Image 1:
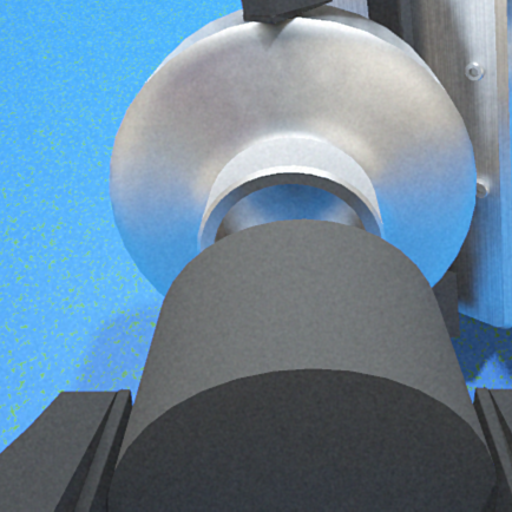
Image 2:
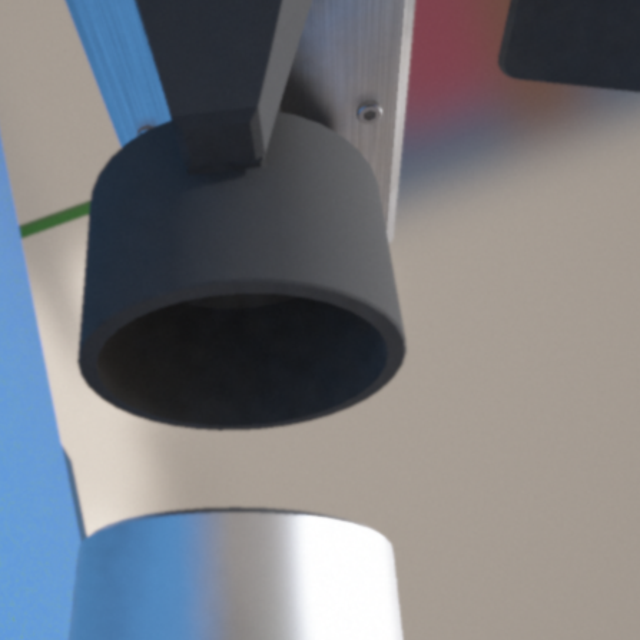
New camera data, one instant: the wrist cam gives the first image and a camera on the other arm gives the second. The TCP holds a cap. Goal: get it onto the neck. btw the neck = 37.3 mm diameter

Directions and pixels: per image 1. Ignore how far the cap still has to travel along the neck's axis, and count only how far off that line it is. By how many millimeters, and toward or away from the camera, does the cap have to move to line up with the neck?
1 mm away from the camera.
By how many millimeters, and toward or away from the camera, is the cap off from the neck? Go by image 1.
1 mm toward the camera.
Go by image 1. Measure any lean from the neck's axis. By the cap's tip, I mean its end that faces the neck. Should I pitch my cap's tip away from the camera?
Yes.
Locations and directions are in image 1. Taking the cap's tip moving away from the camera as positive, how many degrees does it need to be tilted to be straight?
2°
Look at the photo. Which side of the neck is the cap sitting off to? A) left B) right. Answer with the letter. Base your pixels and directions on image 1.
B
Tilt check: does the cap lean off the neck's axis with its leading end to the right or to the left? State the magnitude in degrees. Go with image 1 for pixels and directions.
Left, 2 degrees
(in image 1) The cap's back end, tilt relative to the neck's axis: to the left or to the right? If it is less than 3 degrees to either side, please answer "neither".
neither
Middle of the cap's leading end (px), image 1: (300, 337)
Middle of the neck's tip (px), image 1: (291, 253)
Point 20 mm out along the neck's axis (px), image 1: (289, 327)
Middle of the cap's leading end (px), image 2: (242, 371)
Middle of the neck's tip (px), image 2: (235, 550)
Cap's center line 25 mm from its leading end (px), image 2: (235, 225)
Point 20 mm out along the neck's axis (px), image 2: (235, 401)
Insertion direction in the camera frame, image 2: [0.00, 0.87, -0.49]
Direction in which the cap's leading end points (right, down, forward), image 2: [0.04, 0.88, -0.47]
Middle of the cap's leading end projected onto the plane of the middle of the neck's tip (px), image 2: (243, 546)
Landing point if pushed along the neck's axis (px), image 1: (300, 247)
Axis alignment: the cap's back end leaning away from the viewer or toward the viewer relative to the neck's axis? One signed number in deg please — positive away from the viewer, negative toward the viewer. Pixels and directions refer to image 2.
-1
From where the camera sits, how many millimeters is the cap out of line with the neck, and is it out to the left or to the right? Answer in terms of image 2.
1 mm, to the right
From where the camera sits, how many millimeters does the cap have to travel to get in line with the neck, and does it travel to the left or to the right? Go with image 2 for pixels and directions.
1 mm, to the left
